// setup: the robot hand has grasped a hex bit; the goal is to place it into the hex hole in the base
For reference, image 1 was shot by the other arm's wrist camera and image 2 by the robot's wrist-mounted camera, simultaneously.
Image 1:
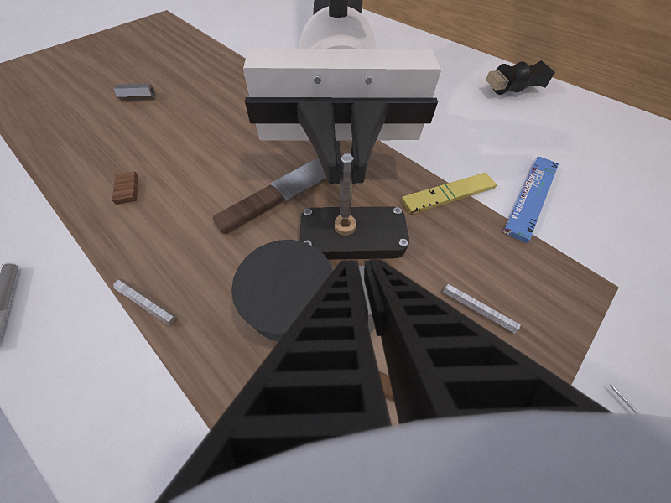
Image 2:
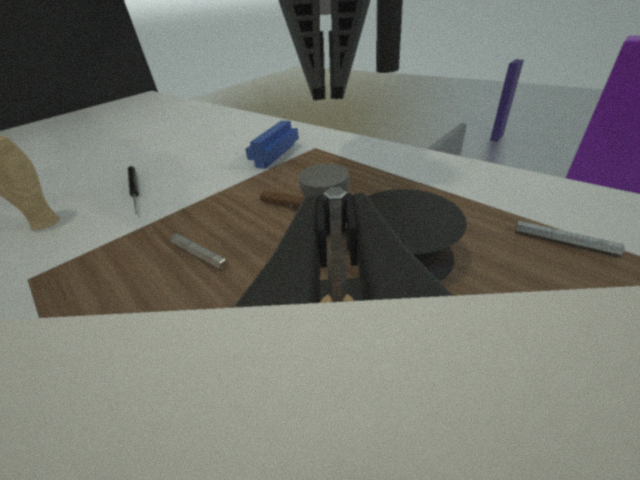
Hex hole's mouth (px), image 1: (345, 222)
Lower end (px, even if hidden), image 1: (345, 214)
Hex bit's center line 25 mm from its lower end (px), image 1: (346, 190)
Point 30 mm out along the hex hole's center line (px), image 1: (347, 195)
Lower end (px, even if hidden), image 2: (337, 295)
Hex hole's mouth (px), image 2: (337, 304)
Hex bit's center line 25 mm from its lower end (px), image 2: (336, 253)
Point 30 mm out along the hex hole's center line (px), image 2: (333, 256)
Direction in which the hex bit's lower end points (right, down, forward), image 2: [0.05, 0.78, 0.62]
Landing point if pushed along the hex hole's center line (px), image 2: (338, 307)
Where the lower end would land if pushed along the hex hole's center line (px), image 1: (344, 220)
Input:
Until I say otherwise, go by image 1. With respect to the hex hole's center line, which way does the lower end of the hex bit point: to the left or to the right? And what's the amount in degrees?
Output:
2° right
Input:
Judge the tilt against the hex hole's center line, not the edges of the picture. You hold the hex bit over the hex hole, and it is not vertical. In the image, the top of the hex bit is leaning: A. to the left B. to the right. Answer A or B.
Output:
A
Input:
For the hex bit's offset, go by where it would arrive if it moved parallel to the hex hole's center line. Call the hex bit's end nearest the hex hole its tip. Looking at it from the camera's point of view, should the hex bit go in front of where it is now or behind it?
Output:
front
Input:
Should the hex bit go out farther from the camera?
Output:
No
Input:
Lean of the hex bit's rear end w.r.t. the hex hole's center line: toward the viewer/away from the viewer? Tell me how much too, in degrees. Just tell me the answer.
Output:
0°
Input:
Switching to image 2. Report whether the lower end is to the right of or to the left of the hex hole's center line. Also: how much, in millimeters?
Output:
0.4 mm right
